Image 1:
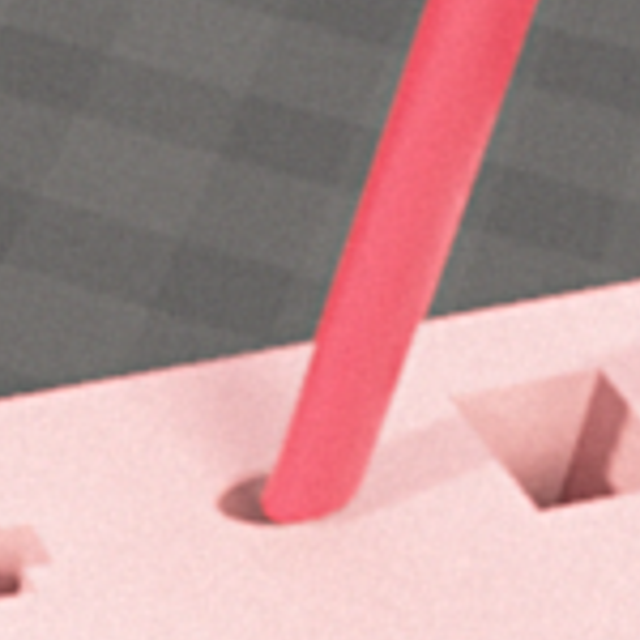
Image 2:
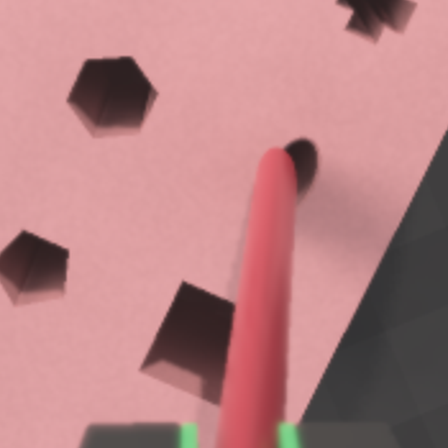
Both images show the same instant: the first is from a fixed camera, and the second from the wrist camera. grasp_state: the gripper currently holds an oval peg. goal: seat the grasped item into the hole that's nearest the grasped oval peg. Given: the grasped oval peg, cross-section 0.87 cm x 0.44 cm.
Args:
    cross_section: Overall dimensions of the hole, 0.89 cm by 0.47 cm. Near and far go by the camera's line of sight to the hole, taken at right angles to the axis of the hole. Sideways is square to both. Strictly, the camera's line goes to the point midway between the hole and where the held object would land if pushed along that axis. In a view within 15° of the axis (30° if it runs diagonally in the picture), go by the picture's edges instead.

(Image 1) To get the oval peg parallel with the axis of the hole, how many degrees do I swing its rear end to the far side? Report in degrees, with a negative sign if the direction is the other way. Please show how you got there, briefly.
Tip at (312, 491)
30 mm back along its center line: (440, 122)
If it were straight, that would be at (411, 110)
The difference has a component of 3.5 px to the near side
At about 10.13 px/mm, that's 3.5 / 10.13 = 0.3 mm
Its rear end leans asin(0.3 / 30) = 1° that way, so its tip points to the far side
Final answer: 1
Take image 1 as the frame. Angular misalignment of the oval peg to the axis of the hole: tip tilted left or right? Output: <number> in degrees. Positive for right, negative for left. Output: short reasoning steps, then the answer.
Tip at (312, 491)
30 mm back along its center line: (440, 122)
If it were straight, that would be at (411, 110)
The difference has a component of 30.8 px right
At about 18.1 px/mm, that's 30.8 / 18.1 = 1.7 mm
Its rear end leans asin(1.7 / 30) = 3° that way, so its tip points left
Final answer: -3
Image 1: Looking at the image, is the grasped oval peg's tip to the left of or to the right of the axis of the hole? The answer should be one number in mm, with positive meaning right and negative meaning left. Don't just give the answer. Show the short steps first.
Tip at (312, 491), hole at (283, 494)
Gap along the axis ≈ 1.1 mm
Pushed straight in, it lands at (309, 504)
Its miss has a component of 27.5 px right
Scale that way ≈ 16.51 px/mm
Offset = 27.5 / 16.51 = 1.7 mm
Final answer: 1.7
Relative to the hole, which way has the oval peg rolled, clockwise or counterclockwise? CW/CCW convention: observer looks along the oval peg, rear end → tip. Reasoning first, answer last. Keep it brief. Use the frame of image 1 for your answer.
Across its tip, its midline runs from (290, 475) to (335, 508)
Matched to the hole, that would run from (299, 471) to (326, 511)
So it's rolled about 24° counterclockwise
Final answer: counterclockwise
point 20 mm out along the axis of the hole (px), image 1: (345, 249)
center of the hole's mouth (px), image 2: (290, 178)
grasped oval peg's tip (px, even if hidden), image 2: (275, 186)
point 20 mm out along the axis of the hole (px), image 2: (299, 229)
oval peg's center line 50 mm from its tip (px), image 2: (258, 358)
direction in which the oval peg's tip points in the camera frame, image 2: [0.01, -0.23, 0.97]
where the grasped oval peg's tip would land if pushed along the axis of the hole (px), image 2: (275, 183)
